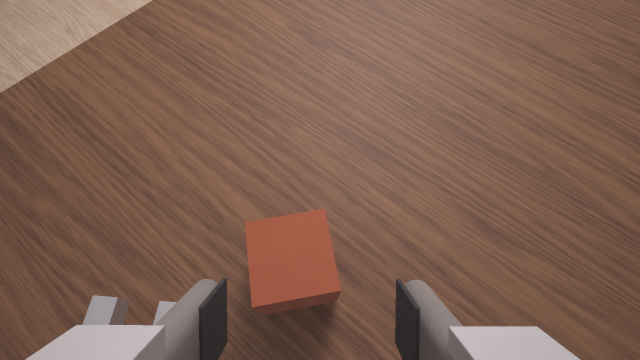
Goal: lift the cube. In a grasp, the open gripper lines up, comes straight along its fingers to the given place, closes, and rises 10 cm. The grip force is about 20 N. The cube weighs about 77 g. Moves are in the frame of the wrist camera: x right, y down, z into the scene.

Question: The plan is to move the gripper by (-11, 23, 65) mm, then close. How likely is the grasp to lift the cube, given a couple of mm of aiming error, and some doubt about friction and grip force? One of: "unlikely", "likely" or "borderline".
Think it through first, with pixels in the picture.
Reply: Open fingertips: (239, 304) and (348, 305)
Their height above the table: 17 mm
Way in: clear.
The fingers overlap it by 25 mm from their tips.
Width at the pads: 45 mm
Once gripped, the pads press on it about 5° from head-on.
Weight: about 77 g
Center of mass: (293, 264)
The pads can hold that.
Answer: likely

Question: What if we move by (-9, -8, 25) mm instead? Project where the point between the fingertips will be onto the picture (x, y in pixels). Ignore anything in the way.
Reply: (293, 270)

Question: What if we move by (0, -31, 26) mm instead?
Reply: (312, 217)
